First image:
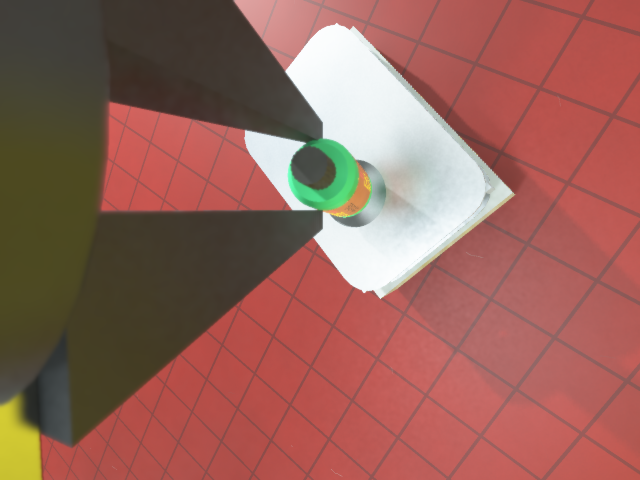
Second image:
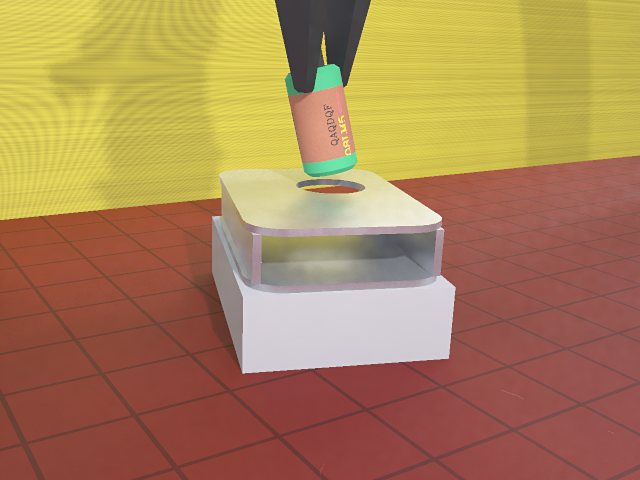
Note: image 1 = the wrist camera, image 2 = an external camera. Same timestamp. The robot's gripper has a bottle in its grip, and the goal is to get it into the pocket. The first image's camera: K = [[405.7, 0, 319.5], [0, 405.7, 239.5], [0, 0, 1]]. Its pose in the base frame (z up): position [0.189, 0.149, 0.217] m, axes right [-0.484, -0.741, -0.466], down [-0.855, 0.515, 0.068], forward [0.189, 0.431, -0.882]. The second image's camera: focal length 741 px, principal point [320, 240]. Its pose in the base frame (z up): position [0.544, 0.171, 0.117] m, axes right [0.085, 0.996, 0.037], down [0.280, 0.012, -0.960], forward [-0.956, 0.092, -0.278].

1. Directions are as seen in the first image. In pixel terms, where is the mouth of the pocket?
[353, 193]
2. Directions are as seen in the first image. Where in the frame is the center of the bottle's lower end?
[345, 190]
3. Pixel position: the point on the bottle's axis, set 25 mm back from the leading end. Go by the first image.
[332, 181]
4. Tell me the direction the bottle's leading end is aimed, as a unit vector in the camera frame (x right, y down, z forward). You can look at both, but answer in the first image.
[0.26, 0.02, 0.97]
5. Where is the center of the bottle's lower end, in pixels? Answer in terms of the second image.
[331, 171]
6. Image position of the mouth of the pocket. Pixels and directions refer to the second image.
[330, 186]
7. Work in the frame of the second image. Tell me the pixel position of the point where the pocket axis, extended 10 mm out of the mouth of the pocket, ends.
[331, 163]
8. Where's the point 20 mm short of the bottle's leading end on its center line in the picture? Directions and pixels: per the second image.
[322, 124]
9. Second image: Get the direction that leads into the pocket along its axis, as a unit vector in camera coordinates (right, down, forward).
[-0.04, 0.96, 0.28]
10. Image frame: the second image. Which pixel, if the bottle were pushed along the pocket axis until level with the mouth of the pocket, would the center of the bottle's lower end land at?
[331, 186]
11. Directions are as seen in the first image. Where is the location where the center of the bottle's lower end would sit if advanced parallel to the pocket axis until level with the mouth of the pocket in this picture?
[352, 191]
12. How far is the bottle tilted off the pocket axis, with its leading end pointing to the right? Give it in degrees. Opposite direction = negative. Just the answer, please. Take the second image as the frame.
13.7
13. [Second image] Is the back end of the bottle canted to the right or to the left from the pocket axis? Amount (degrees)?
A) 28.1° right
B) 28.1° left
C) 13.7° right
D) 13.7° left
D
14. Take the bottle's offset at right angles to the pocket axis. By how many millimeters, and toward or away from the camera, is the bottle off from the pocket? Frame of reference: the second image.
1 mm toward the camera.
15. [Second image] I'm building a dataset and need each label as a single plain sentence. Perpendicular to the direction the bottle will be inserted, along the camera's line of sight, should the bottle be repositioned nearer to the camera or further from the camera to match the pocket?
It should be repositioned further from the camera.
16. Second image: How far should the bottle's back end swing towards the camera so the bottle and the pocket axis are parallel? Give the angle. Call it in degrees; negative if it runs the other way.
0.9
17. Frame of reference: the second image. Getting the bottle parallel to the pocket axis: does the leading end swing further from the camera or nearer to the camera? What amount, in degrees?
Further, 0.9°
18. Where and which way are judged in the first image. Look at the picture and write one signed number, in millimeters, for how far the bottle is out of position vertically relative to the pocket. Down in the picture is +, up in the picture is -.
-1 mm
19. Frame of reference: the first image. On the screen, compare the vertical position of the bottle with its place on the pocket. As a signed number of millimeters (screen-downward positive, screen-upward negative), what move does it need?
+1 mm
